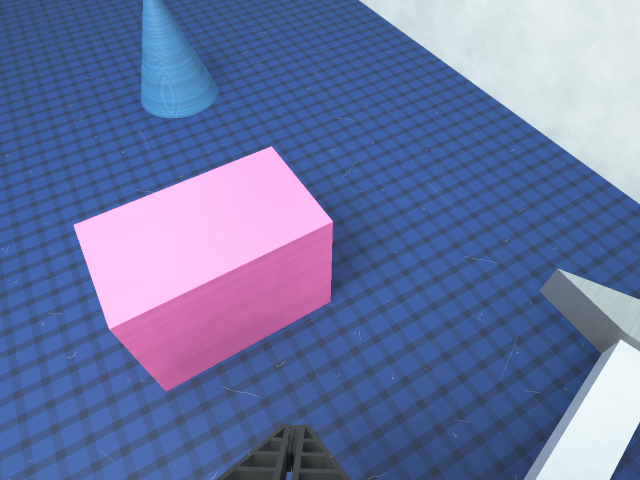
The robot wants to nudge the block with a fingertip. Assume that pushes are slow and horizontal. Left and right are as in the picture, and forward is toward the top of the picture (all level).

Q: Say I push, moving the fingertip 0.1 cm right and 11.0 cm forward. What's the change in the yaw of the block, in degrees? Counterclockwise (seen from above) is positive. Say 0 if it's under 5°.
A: 25
